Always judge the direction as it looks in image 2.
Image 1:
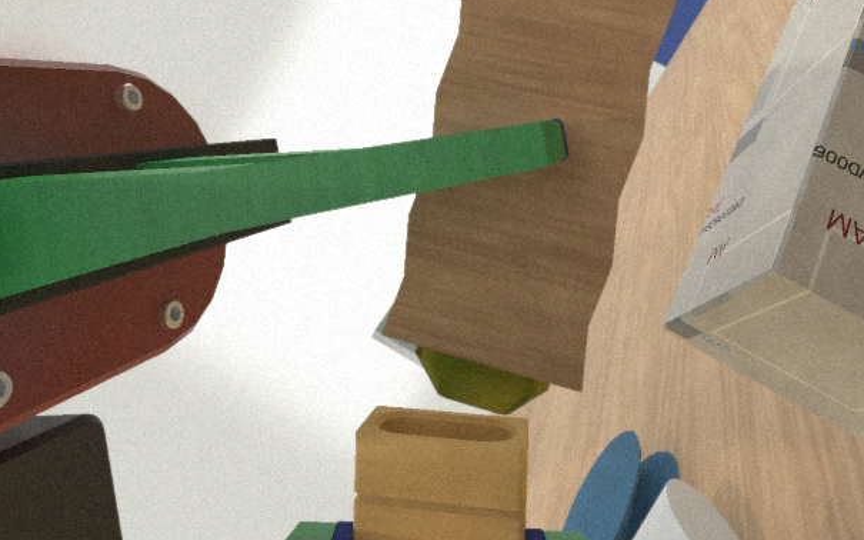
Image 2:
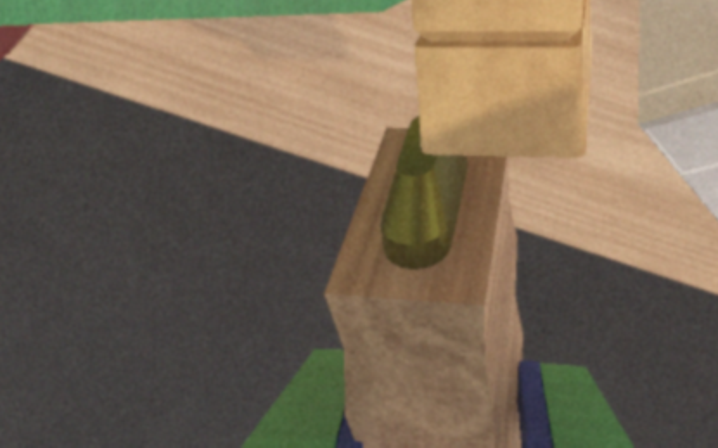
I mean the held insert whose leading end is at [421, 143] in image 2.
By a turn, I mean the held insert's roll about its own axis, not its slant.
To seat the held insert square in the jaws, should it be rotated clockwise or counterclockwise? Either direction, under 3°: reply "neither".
Counterclockwise
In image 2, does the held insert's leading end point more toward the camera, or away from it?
Toward
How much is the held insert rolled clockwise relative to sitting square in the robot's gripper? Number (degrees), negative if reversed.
7
